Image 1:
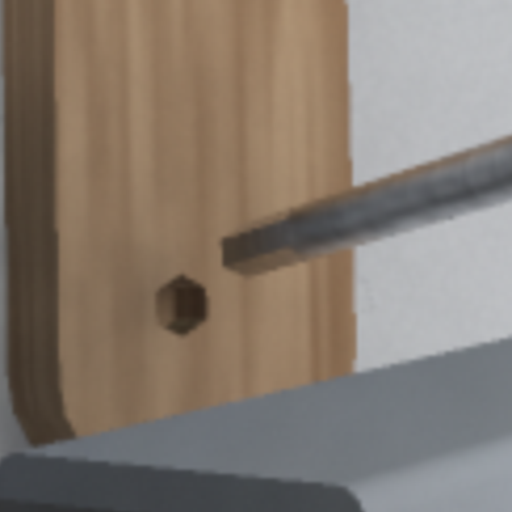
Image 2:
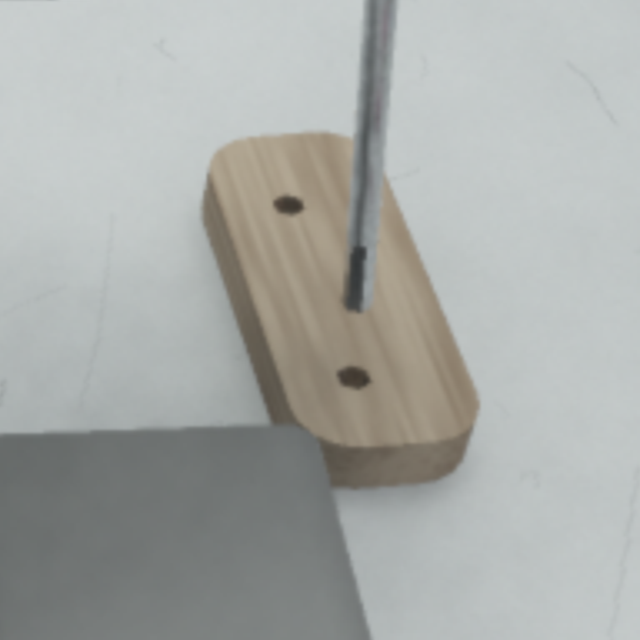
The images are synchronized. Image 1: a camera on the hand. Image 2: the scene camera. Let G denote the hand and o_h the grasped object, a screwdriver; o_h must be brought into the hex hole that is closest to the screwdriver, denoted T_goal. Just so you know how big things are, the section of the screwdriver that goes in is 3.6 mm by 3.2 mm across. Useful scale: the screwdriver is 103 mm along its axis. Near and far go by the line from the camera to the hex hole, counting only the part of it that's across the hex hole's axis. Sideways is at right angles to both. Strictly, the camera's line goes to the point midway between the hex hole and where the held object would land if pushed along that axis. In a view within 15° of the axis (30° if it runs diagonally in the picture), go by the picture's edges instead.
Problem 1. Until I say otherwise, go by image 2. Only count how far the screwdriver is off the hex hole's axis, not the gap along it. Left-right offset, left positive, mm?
1.9 mm

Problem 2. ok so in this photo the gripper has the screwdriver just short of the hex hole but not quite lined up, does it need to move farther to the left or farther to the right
farther to the right

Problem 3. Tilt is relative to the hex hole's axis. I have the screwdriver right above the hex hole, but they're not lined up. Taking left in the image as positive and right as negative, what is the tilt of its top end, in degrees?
8°

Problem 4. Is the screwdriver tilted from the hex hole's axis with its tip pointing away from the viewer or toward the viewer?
toward

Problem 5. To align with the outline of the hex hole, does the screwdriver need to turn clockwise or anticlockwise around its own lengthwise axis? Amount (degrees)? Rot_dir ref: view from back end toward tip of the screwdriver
clockwise, 2°

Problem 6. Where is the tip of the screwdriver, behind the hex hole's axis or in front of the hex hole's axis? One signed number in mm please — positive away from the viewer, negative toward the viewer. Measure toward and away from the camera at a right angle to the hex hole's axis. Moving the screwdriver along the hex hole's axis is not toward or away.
3.1

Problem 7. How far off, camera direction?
3.1 mm too far from the camera.

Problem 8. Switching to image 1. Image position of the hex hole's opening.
(181, 305)

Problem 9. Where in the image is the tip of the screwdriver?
(242, 251)

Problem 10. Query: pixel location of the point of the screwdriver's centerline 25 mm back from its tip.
(429, 193)

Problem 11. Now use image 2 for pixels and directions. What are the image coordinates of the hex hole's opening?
(353, 377)

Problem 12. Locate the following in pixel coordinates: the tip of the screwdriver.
(356, 306)

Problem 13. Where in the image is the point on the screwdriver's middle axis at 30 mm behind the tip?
(373, 92)

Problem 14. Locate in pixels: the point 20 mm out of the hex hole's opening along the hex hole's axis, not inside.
(387, 254)

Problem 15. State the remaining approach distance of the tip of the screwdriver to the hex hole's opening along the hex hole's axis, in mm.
8.7 mm

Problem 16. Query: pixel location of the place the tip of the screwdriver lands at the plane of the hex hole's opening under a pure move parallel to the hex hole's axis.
(342, 358)

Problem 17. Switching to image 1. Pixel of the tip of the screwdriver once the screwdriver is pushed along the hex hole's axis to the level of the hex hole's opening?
(175, 254)
